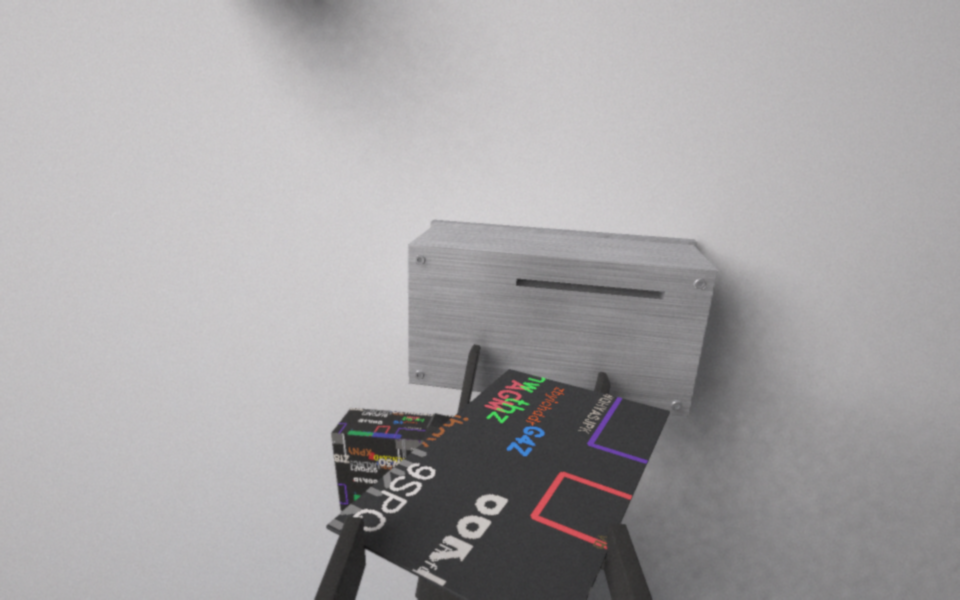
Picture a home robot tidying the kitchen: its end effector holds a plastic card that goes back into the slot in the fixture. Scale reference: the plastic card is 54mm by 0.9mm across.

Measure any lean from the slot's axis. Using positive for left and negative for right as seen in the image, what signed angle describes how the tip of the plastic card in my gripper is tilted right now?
-20°
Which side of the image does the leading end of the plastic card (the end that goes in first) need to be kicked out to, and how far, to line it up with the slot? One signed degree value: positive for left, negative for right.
20°
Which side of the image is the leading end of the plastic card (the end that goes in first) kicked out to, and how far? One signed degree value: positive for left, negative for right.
-20°
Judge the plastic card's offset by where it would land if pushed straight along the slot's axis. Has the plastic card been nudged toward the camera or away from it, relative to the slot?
Away from it
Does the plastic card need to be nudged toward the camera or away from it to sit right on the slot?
Toward it
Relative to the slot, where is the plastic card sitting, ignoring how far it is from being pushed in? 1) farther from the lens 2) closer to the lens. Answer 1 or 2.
1
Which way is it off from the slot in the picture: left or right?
Left
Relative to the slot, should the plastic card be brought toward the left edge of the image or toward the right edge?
It should be brought toward the right edge.
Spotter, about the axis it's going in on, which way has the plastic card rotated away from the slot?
Counterclockwise
